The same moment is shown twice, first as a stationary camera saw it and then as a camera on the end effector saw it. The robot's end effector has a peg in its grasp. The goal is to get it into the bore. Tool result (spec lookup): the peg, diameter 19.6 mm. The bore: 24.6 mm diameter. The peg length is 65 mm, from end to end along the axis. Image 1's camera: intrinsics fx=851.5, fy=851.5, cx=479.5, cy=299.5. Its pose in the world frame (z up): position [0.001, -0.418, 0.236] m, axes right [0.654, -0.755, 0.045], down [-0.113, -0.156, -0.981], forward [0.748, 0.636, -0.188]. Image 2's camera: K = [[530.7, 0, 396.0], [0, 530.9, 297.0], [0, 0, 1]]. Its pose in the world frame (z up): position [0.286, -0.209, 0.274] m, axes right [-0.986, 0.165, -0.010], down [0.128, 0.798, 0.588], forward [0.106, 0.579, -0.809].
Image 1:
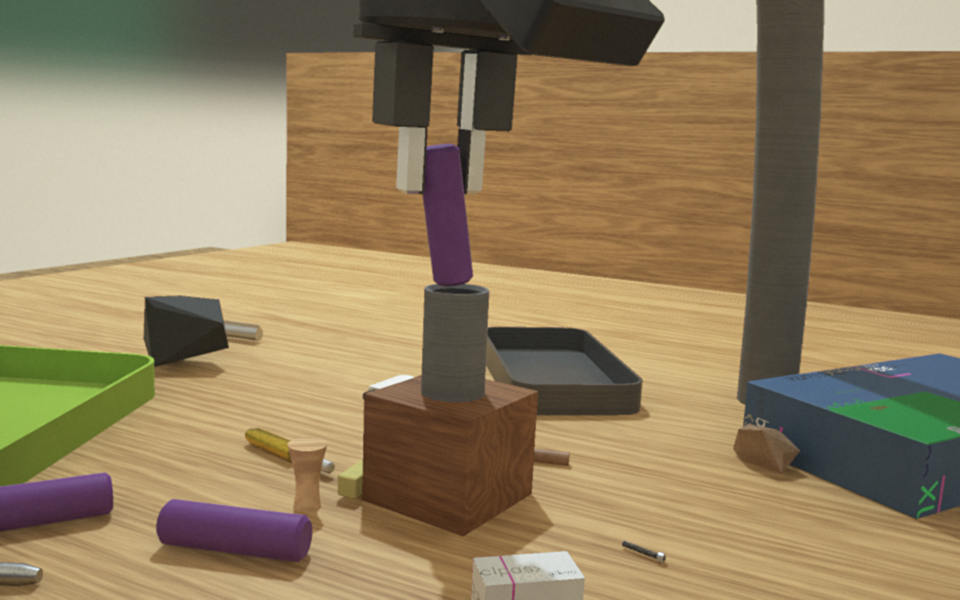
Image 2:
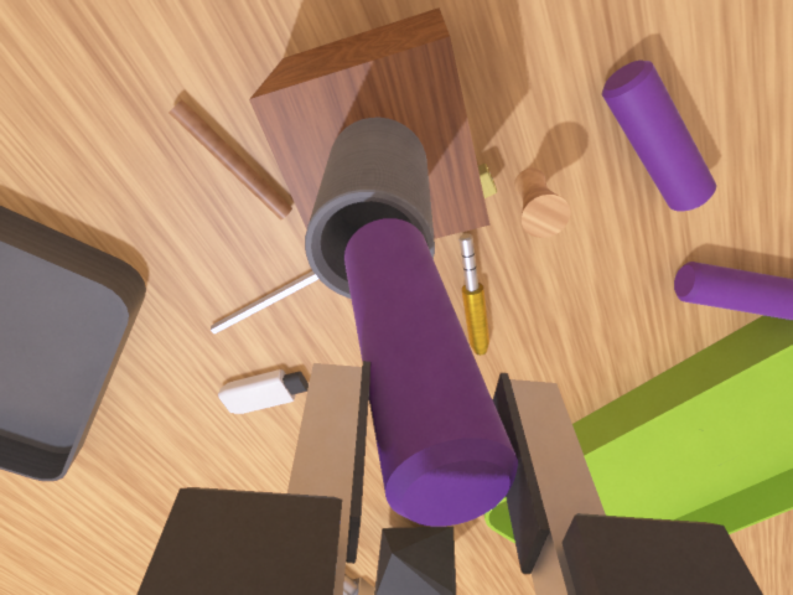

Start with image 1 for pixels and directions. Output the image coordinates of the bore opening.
(456, 288)
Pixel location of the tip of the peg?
(453, 281)
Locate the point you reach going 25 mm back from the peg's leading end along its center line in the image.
(447, 231)
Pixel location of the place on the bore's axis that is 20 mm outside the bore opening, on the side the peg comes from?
(458, 247)
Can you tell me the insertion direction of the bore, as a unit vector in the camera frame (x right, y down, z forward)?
[-0.04, 0.98, 0.19]
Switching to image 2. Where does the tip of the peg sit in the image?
(385, 251)
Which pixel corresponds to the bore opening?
(369, 250)
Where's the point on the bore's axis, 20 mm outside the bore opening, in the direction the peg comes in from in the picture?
(364, 298)
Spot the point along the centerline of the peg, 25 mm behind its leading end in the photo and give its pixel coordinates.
(404, 317)
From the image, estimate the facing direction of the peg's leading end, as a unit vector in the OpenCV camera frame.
[-0.17, -0.59, 0.79]
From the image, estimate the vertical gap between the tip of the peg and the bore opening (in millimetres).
4
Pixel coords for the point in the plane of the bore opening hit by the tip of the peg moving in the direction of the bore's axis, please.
(385, 242)
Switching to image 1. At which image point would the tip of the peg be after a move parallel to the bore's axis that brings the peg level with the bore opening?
(453, 290)
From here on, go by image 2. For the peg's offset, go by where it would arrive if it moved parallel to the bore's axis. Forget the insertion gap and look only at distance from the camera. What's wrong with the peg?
Too close to the camera.
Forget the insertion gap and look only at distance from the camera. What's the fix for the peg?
Move it away from the camera.
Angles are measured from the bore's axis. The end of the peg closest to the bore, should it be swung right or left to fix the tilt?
It should be swung right.
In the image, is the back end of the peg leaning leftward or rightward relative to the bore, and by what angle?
Rightward, 10°
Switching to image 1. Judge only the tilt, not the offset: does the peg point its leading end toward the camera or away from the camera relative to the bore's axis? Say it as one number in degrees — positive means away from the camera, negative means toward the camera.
6
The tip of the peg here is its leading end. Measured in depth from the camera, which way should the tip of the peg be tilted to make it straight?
Toward the camera
